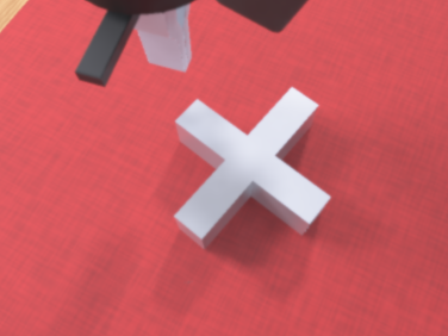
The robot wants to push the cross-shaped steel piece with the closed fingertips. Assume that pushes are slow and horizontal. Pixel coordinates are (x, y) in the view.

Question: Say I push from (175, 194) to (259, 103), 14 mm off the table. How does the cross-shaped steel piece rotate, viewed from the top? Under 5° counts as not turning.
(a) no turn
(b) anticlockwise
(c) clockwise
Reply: c
